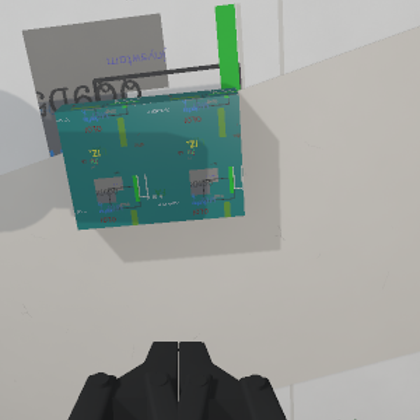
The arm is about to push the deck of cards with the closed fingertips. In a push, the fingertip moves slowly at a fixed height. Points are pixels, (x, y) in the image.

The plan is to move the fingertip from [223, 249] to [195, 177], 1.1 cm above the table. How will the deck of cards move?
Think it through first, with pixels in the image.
In the image, it goes mostly up.
The center of mass is at [154, 160].
The push's line passes right of the center of mass.
Pushing up, right of the center of mass, turns it counterclockwise.
Answer: It slides, and turns counterclockwise by about 15° (seen from above).
